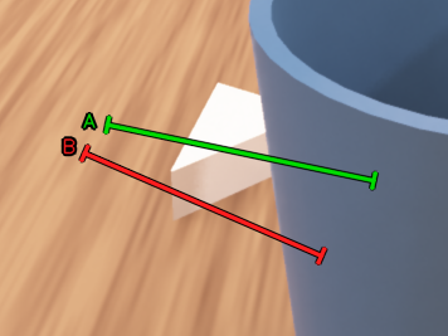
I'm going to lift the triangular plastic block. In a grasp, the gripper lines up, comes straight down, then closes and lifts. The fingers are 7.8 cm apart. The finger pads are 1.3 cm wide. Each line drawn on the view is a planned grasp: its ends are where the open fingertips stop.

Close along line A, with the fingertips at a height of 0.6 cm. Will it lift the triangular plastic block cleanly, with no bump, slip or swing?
Yes
